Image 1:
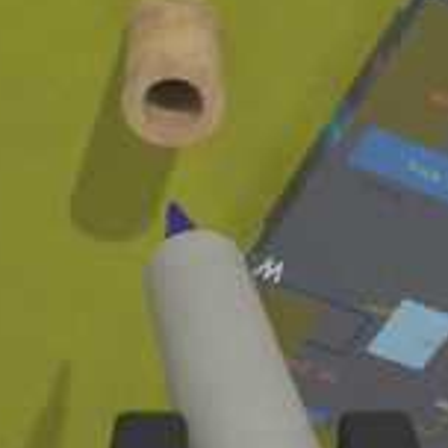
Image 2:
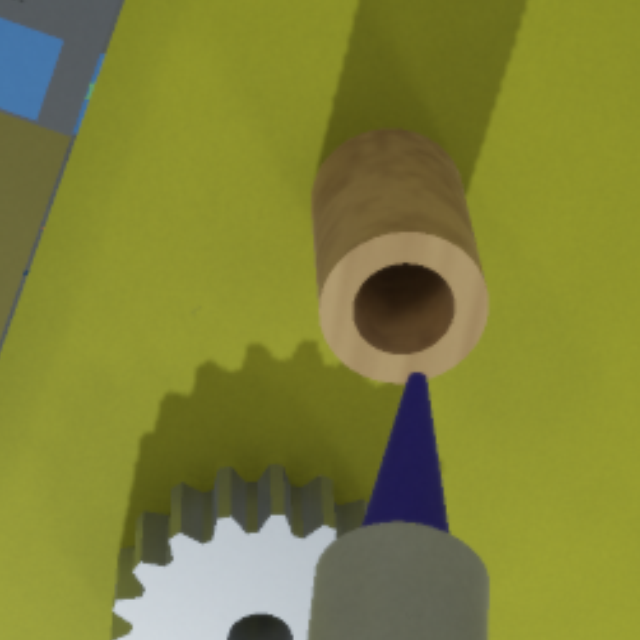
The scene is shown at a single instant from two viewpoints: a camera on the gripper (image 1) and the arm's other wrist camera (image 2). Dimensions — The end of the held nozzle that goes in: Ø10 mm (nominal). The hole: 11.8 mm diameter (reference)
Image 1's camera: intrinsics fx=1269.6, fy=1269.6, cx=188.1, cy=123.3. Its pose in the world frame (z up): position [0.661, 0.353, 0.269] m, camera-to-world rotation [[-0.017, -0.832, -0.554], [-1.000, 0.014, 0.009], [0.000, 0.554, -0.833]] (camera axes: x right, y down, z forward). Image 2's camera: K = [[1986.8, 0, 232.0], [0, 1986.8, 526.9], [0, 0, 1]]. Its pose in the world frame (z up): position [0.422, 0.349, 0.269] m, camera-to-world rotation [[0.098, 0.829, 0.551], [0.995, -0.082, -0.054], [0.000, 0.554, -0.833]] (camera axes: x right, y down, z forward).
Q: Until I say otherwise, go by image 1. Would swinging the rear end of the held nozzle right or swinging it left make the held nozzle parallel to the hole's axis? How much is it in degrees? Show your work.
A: Tip at (173, 207)
50 mm back along its center line: (217, 349)
If it were straight, that would be at (169, 418)
The difference has a component of 45.8 px right
At about 7.04 px/mm, that's 45.8 / 7.04 = 6.5 mm
Its rear end leans asin(6.5 / 50) = 7° that way, so its tip points left
Answer: Left, 7 deg
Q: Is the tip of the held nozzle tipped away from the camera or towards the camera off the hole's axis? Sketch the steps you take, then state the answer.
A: Tip at (173, 207)
50 mm back along its center line: (217, 349)
If it were straight, that would be at (169, 418)
The difference has a component of 60.2 px towards the camera
At about 5.06 px/mm, that's 60.2 / 5.06 = 11.9 mm
Its rear end leans asin(11.9 / 50) = 14° that way, so its tip points away from the camera
Answer: Away
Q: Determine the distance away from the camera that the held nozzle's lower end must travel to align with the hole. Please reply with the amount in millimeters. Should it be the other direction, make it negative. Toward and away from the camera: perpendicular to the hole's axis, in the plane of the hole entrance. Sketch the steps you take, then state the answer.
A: Image 1: tip at (173, 207), hole at (173, 104)
Image 2: tip at (417, 378), hole at (403, 309)
Let g be the gap along the axis, d the offset away from image 1's camera, and s the offset to the right in image 1
s ≈ 0.4 mm
In image 1 it looks 18.2 mm out along the axis: 0.54 g + 0.84 d = 18.2
In image 2 it looks 7.2 mm out along the axis: 0.47 g - 0.88 d - 0.11 s = 7.2
Solving: g = 25.4 mm, d = 5.3 mm
Answer: -5.3
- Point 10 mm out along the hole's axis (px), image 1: (172, 134)
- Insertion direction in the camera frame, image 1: [0.00, -0.55, 0.83]
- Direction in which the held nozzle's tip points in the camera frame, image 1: [-0.14, -0.34, 0.93]
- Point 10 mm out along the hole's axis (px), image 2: (410, 351)
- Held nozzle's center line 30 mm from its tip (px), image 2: (400, 601)
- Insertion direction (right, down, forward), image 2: [0.00, -0.55, 0.83]
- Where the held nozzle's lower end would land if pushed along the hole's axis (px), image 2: (399, 268)
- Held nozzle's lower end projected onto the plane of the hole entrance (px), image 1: (174, 127)
